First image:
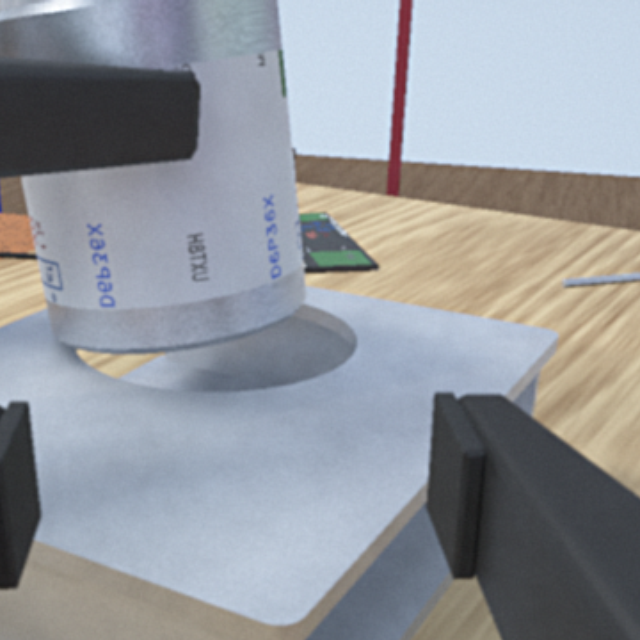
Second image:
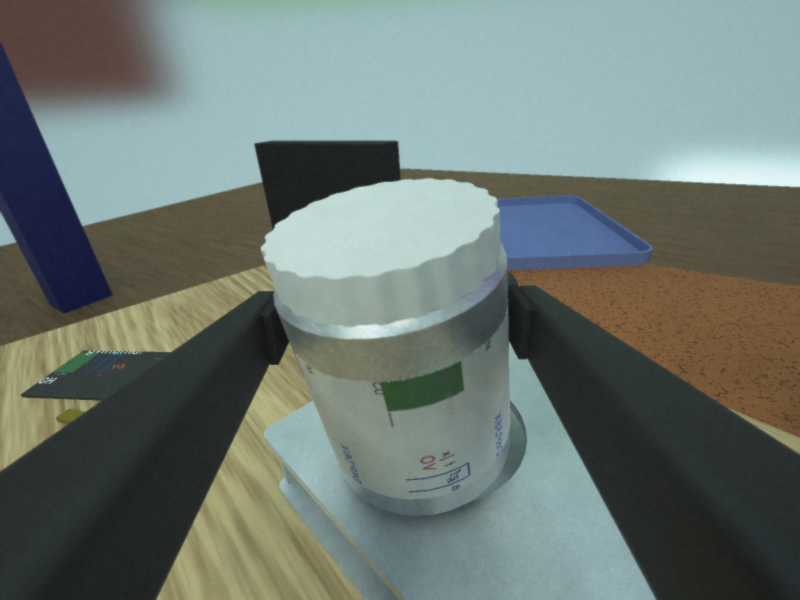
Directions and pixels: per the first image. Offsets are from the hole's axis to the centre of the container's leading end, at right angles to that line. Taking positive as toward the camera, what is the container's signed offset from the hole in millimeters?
-3.0 mm

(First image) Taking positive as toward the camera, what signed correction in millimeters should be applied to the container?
+3.0 mm

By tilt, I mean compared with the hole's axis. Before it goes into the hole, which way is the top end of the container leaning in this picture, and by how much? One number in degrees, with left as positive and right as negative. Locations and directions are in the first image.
6.9°

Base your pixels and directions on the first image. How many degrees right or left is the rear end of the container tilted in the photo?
6.9° left.

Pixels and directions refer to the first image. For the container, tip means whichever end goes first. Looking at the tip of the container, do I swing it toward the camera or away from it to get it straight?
Away

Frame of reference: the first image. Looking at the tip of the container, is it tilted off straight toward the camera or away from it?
Toward

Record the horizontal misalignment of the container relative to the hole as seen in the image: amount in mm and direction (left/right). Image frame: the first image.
9.0 mm left

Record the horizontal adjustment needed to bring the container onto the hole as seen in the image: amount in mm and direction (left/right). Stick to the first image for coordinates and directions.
9.0 mm right

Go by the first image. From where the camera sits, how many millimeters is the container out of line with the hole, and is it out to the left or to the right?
9.0 mm, to the left
